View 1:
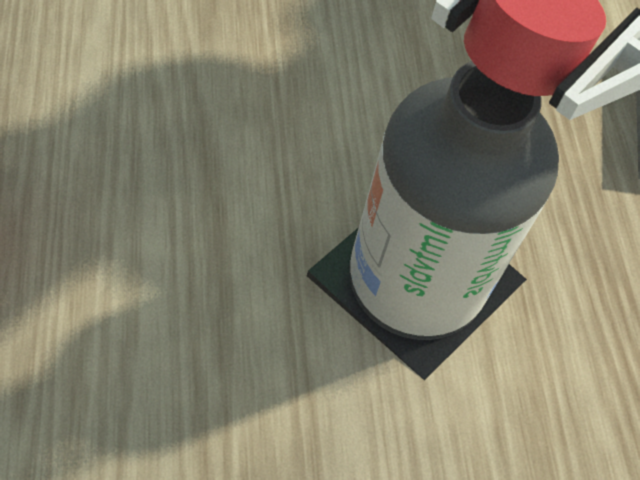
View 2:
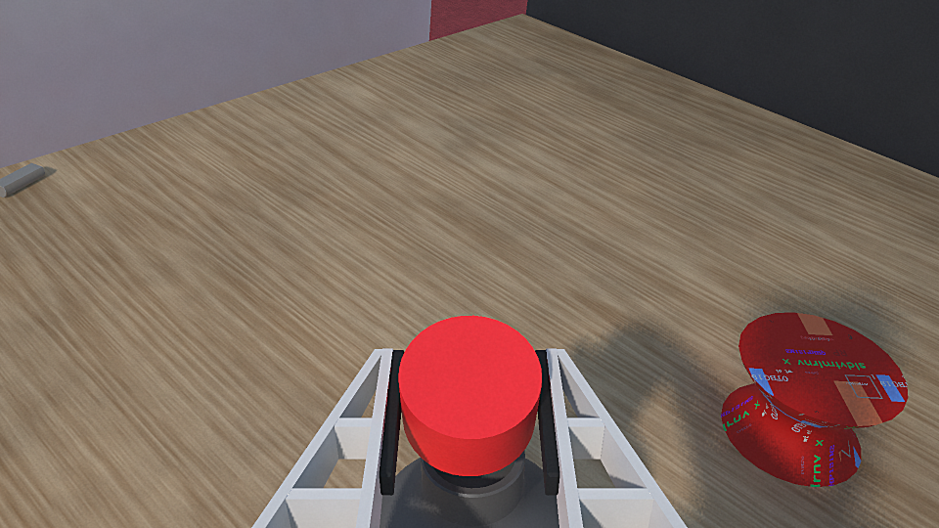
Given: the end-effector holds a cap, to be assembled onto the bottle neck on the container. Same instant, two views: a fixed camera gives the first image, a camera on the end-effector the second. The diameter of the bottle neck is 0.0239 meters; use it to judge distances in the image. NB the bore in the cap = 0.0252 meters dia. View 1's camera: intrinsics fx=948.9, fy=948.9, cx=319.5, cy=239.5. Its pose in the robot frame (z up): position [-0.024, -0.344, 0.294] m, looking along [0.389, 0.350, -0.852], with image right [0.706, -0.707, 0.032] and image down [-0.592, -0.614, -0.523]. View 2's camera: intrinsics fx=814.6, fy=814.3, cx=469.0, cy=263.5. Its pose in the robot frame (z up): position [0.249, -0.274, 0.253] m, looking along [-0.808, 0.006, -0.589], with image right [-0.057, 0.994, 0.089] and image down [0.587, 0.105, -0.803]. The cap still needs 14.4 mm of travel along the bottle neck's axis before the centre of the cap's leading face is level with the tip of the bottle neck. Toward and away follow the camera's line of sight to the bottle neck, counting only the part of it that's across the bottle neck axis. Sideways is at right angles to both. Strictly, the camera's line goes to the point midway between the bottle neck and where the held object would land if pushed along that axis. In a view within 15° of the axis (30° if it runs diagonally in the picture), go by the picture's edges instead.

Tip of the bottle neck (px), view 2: (472, 453)
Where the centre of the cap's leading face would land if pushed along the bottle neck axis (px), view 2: (469, 459)
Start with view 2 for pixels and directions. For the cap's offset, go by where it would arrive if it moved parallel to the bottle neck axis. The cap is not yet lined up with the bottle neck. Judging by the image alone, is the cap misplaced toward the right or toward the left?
Toward the left
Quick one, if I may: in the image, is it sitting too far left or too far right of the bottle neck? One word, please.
left
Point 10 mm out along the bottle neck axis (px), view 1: (506, 69)
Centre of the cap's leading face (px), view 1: (518, 56)
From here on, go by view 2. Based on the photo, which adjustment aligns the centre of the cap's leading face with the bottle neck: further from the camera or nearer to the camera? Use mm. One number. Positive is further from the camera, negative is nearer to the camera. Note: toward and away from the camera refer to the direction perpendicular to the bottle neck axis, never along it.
+1.7
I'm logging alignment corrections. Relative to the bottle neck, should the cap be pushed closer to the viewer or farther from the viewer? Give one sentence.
It should be pushed farther from the viewer.
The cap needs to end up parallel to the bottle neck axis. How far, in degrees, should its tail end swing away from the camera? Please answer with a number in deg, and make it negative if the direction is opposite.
+15
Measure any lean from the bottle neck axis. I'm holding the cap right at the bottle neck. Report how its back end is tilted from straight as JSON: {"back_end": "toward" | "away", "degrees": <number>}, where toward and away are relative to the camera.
{"back_end": "toward", "degrees": 15}
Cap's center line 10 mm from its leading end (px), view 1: (536, 23)
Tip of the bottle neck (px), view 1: (496, 93)
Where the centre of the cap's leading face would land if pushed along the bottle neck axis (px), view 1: (503, 91)
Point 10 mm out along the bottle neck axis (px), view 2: (473, 422)
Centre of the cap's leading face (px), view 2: (469, 414)
